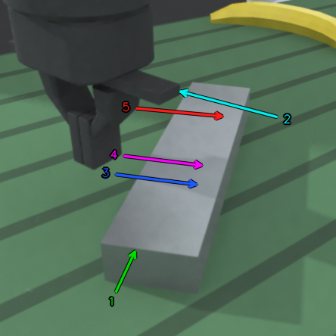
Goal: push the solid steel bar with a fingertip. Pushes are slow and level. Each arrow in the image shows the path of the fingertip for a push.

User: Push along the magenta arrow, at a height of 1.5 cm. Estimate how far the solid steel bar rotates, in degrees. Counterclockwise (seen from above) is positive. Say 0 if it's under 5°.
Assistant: 20
